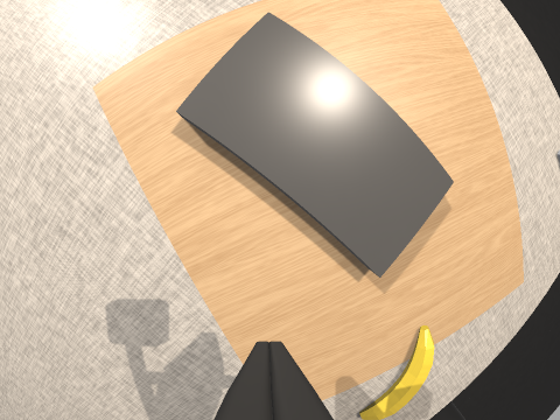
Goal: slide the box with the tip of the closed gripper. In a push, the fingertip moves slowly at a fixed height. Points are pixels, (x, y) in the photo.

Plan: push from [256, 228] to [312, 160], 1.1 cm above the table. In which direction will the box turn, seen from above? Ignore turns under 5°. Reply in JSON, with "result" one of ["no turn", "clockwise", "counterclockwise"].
{"result": "no turn"}
